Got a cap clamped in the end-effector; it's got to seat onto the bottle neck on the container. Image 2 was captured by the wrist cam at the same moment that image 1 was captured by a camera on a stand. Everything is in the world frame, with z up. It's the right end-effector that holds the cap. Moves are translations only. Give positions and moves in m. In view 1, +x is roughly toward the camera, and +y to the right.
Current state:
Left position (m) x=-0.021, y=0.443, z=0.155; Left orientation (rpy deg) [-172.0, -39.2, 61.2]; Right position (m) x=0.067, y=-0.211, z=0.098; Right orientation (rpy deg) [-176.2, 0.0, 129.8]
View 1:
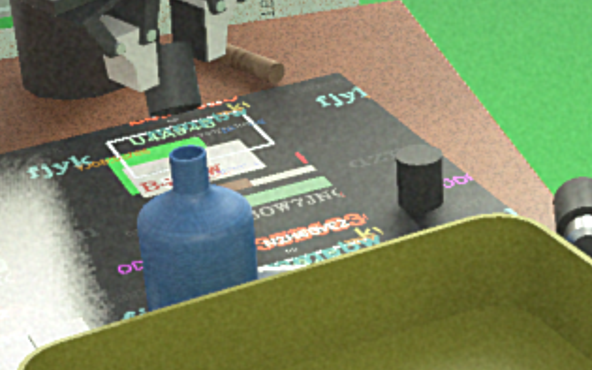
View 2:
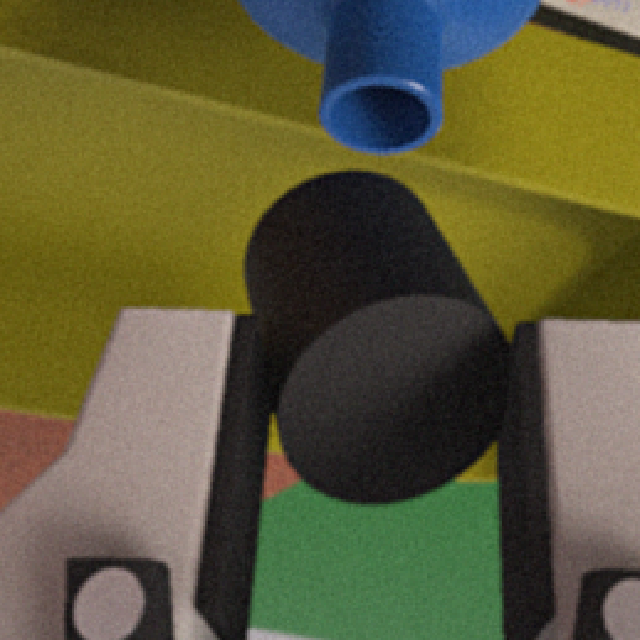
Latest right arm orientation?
[-176.2, 0.0, 129.8]
